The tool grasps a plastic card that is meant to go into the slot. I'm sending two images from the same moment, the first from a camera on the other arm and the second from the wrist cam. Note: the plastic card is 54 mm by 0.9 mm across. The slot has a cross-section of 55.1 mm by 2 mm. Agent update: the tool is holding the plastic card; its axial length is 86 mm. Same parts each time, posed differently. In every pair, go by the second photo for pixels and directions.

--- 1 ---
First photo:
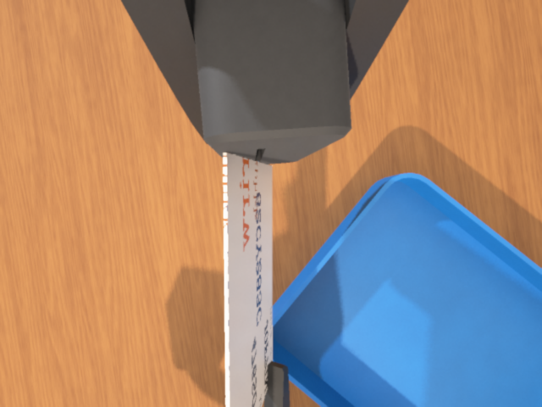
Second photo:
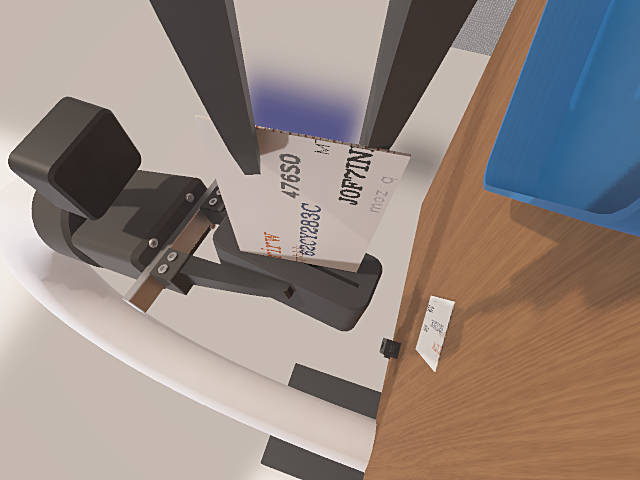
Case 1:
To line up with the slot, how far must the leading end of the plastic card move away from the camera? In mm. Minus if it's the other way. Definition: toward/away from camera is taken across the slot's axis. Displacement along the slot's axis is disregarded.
0.6
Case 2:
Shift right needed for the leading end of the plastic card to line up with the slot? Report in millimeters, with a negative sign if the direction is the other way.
2.5

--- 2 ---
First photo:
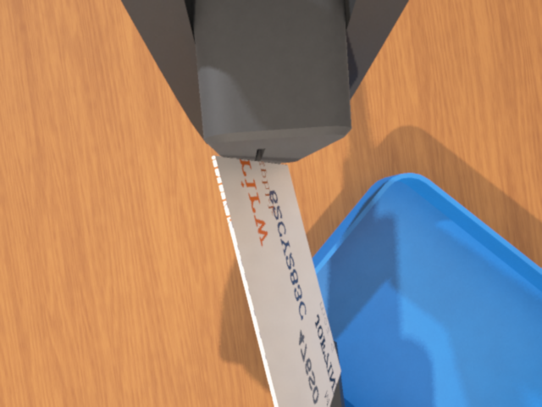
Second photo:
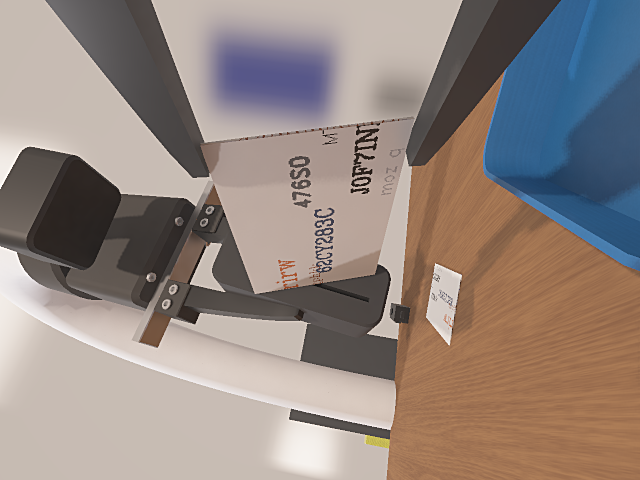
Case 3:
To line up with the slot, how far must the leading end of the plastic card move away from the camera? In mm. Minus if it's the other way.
0.4
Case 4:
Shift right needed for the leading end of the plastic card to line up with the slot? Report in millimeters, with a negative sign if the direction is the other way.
-2.7
